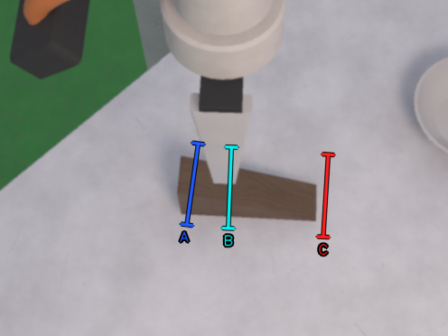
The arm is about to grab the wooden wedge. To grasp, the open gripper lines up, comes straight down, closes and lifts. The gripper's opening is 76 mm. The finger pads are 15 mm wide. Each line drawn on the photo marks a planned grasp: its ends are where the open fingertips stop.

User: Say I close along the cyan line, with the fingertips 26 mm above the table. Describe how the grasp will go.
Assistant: It's held firmly, and lifts cleanly.
